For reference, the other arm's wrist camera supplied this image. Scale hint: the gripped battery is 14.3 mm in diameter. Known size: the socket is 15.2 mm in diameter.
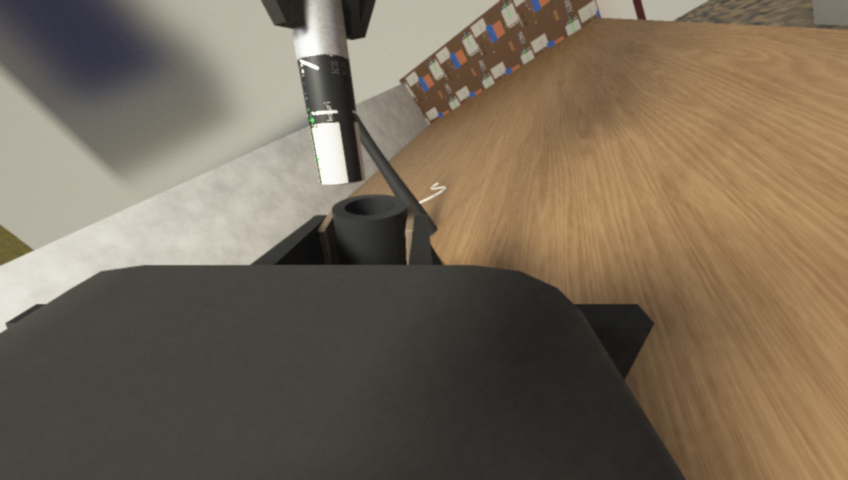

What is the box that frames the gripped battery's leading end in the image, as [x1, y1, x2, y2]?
[320, 178, 365, 185]
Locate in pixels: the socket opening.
[370, 205]
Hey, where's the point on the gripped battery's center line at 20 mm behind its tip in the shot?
[332, 114]
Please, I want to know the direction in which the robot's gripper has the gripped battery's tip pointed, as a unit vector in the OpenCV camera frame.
[0.07, 0.94, 0.33]
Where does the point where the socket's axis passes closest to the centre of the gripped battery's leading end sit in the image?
[368, 190]
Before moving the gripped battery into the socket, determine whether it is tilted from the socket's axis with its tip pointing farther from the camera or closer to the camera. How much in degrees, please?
8° closer
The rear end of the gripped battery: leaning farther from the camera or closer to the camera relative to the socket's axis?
Farther
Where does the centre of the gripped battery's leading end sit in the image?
[343, 181]
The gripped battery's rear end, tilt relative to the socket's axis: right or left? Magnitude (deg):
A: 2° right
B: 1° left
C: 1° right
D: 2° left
D
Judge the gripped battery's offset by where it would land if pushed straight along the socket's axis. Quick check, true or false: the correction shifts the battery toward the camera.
True
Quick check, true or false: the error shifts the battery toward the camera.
False
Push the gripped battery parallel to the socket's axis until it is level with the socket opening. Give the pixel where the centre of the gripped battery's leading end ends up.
[345, 196]
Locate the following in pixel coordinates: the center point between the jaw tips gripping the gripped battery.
[323, 31]
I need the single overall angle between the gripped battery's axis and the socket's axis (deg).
8
